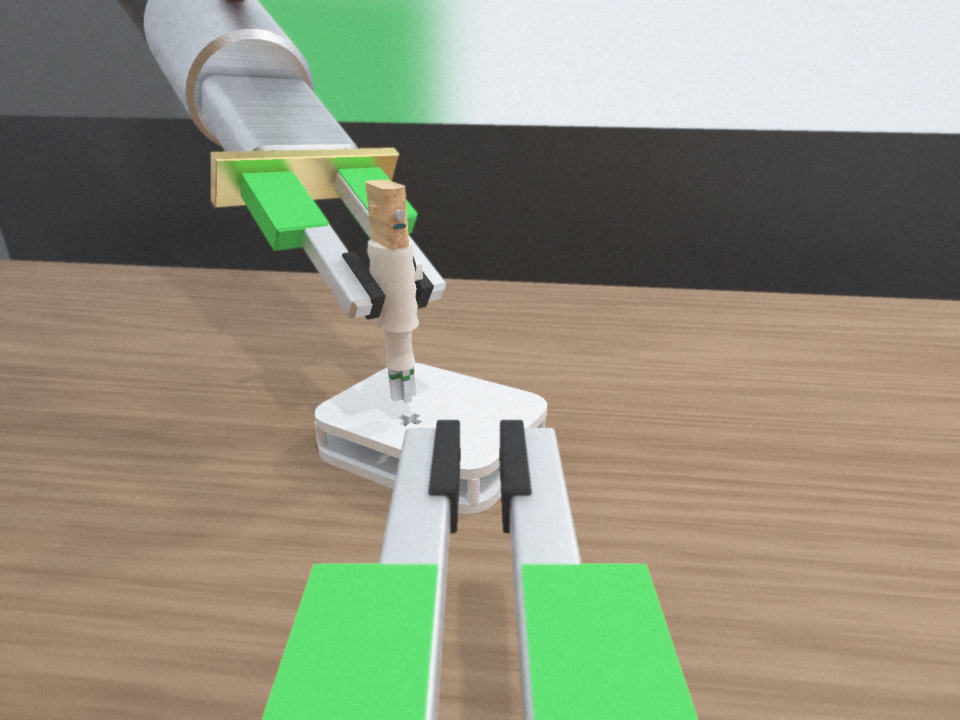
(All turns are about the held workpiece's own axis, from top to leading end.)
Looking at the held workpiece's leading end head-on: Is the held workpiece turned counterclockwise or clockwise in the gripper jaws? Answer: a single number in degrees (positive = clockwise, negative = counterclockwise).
-8
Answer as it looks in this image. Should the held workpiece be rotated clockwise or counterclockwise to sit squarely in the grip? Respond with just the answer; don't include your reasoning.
Counterclockwise
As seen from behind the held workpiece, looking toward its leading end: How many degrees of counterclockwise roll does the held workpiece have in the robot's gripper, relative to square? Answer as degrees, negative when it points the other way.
-8
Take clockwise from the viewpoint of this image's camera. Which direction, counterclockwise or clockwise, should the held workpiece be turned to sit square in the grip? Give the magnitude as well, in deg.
8 degrees counterclockwise
